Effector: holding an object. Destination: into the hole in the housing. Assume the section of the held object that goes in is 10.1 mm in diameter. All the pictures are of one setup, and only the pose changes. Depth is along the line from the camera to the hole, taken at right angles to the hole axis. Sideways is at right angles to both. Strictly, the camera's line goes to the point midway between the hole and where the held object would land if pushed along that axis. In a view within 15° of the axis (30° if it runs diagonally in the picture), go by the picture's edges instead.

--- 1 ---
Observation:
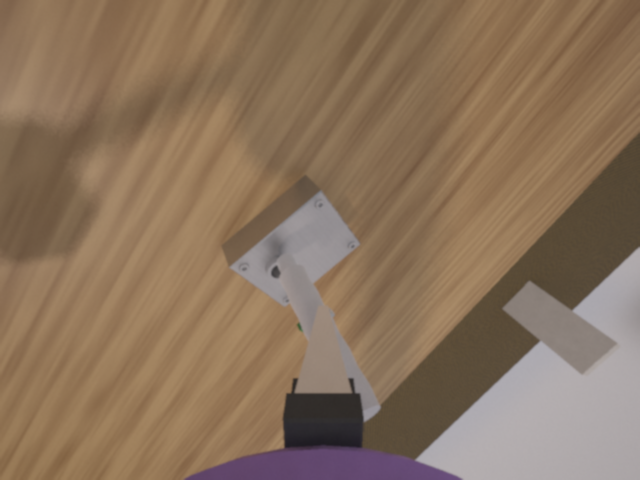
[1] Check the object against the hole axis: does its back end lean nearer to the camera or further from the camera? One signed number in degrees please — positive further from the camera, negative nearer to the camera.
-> 6
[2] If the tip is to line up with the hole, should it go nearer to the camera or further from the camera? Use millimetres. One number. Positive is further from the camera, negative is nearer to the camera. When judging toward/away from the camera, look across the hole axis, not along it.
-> 7.8
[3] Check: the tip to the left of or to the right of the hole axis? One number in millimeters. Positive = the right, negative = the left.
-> 5.7
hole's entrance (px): [279, 271]
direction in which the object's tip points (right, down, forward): [-0.42, -0.62, 0.66]

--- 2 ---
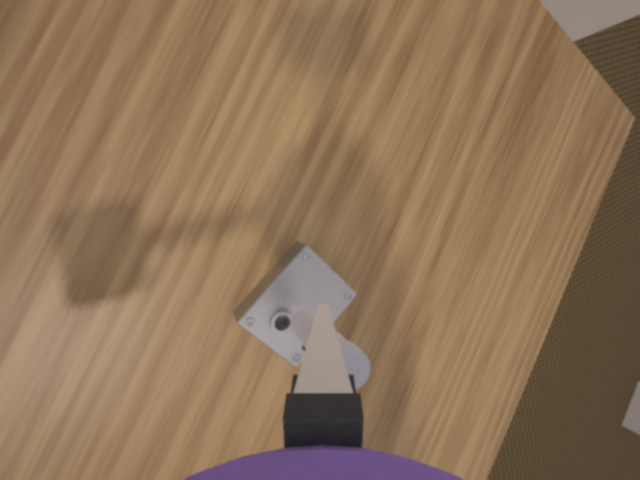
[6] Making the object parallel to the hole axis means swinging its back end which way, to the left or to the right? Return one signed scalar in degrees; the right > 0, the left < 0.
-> 5
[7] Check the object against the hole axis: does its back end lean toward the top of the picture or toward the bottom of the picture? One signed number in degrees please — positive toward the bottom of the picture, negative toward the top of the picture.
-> -10
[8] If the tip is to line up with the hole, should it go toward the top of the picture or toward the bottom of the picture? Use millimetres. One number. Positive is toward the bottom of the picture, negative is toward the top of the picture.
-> 5.7
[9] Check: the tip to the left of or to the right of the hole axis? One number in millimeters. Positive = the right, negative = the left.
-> 6.9
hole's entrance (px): [282, 323]
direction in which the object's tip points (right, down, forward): [-0.28, 0.05, 0.96]

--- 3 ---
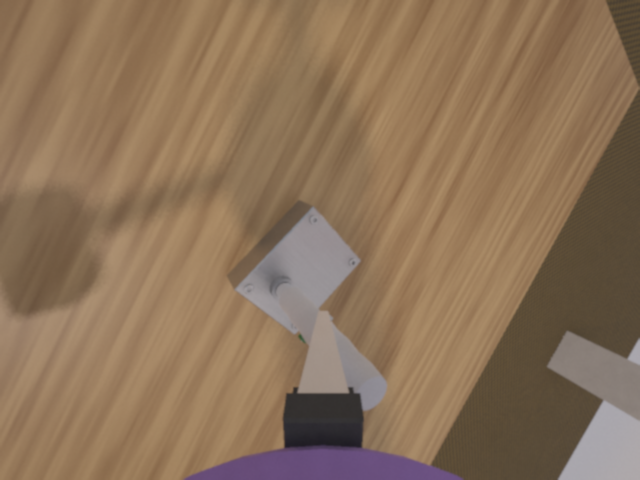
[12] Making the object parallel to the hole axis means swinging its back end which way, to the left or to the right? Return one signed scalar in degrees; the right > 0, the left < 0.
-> 0
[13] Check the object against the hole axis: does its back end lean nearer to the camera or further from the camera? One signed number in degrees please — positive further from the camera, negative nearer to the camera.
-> 0
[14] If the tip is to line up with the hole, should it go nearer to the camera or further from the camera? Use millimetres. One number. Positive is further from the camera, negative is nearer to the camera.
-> 0.0
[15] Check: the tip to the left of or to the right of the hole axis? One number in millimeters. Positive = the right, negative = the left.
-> 0.0
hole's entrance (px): [284, 290]
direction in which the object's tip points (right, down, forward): [-0.45, -0.28, 0.85]
